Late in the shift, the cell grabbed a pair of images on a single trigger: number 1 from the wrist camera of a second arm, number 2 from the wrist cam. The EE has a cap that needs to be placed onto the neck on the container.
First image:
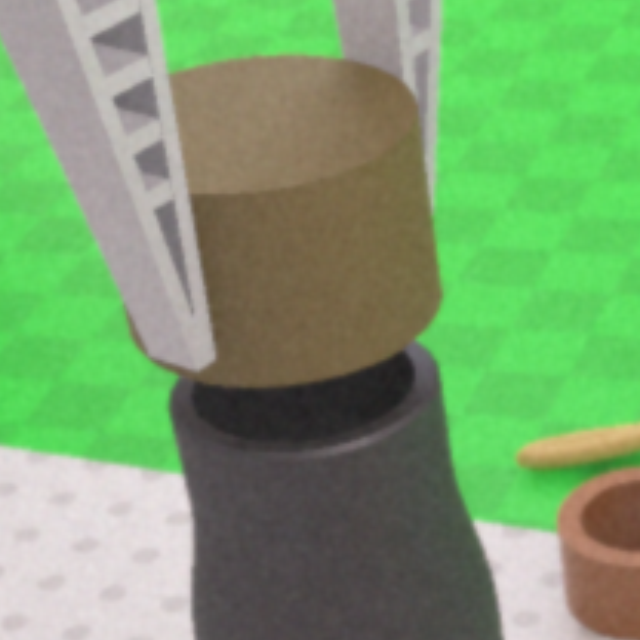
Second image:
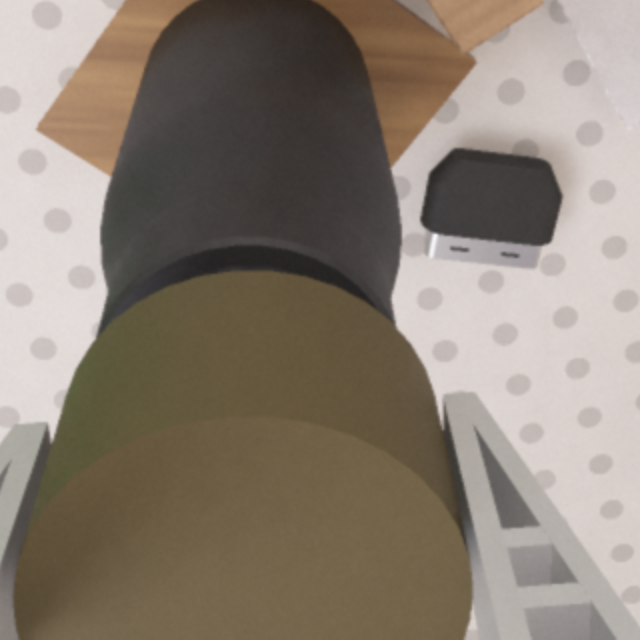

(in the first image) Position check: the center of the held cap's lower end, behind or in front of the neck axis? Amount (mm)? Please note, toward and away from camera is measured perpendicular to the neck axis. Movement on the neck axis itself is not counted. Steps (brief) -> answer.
The first image: leading end at [287, 309], neck at [304, 382]
The second image: leading end at [252, 434], neck at [248, 378]
Let g be the gap along the axis, d the offset away from the first image's camera, and s the offset to the right in the first image
s ≈ -0.4 mm
In the first image it looks 10.0 mm out along the axis: 0.87 g + 0.49 d = 10.0
In the second image it looks 0.6 mm across the axis (right is positive): -0.63 d - 0.77 s = 0.6
Solving: g = 11.8 mm, d = -0.5 mm
So: 0.5 mm in front
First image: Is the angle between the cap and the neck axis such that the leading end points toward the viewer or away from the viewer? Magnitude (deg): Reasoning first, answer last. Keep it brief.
If it were straight, the cap would be seen about 63° from end-on
It's seen about 63° from end-on
Its rear end leans 63 - 63 = 0°
So: 0°
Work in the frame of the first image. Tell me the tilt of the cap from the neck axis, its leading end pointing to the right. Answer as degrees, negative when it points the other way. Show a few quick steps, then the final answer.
Leading end at [287, 309]
20 mm back along its center line: [262, 170]
If it were straight, that would be at [261, 171]
The difference has a component of 0.5 px to the right
At about 7.76 px/mm, that's 0.5 / 7.76 = 0.1 mm
Its rear end leans asin(0.1 / 20) = 0° that way
So: 0
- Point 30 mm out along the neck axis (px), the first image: [266, 181]
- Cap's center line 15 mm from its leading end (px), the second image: [249, 523]
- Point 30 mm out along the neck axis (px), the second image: [243, 545]
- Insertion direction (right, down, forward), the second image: [-0.08, -0.38, 0.92]
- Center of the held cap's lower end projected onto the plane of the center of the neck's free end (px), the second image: [253, 377]
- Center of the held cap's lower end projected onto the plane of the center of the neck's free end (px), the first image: [301, 385]
